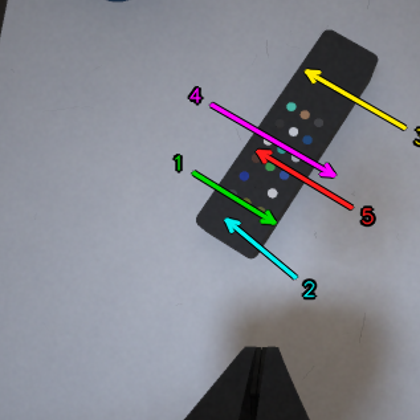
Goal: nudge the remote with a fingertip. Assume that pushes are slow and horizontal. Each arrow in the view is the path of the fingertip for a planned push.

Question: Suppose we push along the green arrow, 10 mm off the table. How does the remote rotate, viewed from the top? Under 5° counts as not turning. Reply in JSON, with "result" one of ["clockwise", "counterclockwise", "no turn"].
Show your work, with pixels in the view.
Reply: The push goes from [194, 173] to [273, 222].
In the view, it goes mostly right.
The center of mass is at [290, 143].
The push's line passes below the center of mass.
Pushing right, below the center of mass, turns it counterclockwise.
Answer: {"result": "counterclockwise"}
